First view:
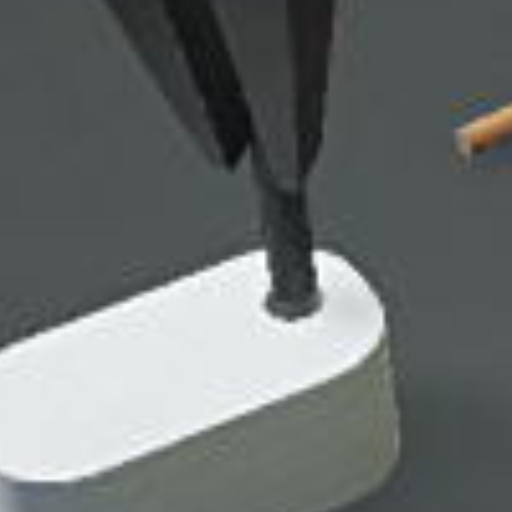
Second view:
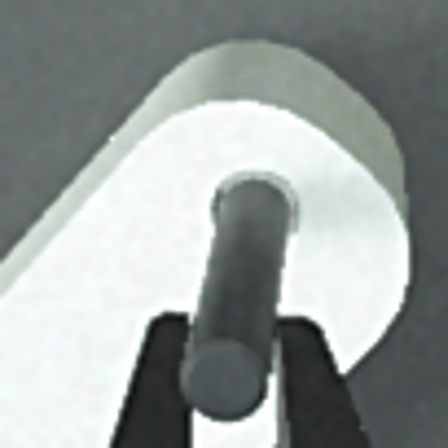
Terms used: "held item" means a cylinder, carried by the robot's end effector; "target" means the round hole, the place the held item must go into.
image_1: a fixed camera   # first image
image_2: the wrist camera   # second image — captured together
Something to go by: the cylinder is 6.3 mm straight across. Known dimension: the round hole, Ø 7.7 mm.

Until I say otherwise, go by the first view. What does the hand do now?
It's lined up and straight, so guide it straight in.
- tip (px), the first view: (294, 291)
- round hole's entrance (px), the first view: (293, 300)
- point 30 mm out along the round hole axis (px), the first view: (267, 111)
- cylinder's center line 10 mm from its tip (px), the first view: (286, 229)
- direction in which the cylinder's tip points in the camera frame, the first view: [0.12, 0.89, 0.44]
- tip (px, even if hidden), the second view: (255, 210)
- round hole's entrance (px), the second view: (255, 212)
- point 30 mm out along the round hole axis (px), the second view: (230, 354)
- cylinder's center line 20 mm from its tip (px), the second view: (239, 299)
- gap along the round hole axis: 1.1 mm
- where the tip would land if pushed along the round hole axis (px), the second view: (256, 206)
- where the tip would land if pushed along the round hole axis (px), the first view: (295, 297)
